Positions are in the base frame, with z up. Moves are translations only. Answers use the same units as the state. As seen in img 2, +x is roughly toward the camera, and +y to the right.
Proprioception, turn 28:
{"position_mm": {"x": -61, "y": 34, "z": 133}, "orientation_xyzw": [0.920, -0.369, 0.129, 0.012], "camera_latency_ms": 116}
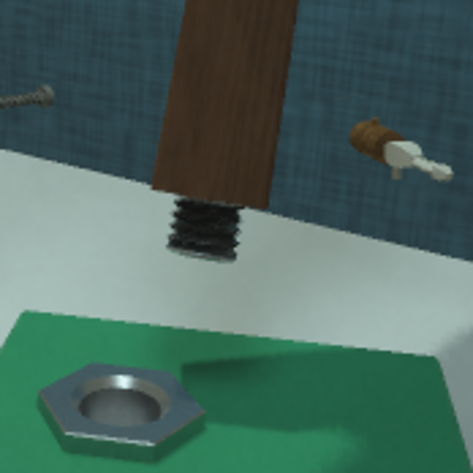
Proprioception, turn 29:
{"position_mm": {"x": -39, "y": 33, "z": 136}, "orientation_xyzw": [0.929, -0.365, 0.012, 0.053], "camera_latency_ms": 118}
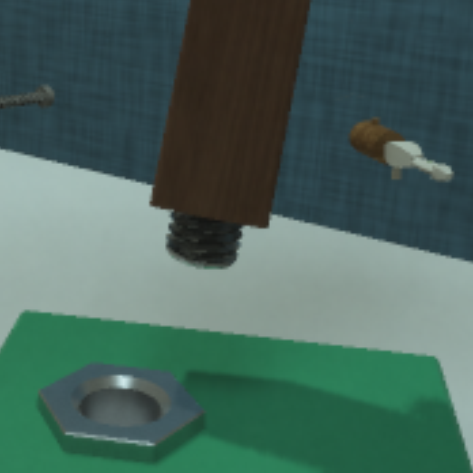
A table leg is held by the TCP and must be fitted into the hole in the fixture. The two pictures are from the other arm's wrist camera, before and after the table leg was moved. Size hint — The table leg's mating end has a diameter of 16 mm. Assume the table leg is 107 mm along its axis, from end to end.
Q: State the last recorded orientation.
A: [0.929, -0.365, 0.012, 0.053]

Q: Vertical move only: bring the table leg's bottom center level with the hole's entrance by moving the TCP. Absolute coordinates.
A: {"x": -39, "y": 33, "z": 109}

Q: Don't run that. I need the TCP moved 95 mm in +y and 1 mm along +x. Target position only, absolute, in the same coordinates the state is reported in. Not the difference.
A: {"x": -38, "y": 128, "z": 136}
